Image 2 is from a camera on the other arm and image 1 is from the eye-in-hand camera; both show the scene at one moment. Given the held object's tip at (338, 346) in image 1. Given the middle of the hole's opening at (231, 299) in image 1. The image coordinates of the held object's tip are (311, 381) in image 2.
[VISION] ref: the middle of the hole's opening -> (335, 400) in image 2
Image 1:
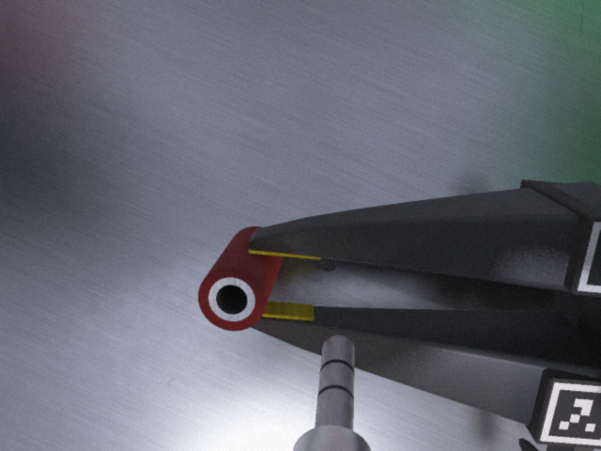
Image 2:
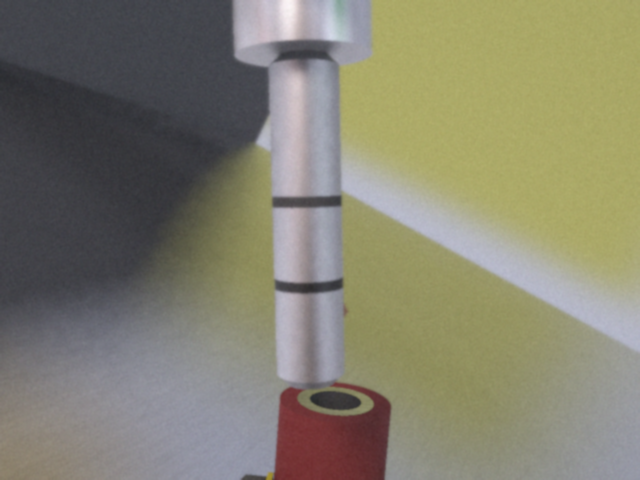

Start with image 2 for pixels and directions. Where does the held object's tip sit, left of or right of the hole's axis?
left
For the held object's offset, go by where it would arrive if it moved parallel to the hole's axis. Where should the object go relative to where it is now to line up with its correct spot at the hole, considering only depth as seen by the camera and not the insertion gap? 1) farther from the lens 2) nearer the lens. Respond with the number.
1
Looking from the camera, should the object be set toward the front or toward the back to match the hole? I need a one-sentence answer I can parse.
It should be set toward the back.
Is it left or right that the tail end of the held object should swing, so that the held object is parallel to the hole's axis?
right
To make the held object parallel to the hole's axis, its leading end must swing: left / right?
left
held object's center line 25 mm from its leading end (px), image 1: (333, 434)
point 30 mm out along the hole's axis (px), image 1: (194, 369)
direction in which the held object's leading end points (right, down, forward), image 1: [0.10, -0.36, 0.93]
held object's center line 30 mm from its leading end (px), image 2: (303, 55)
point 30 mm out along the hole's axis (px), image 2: (353, 178)
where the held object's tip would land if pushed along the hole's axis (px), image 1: (340, 323)
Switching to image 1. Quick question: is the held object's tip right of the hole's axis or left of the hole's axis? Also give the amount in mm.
right, 24.2 mm
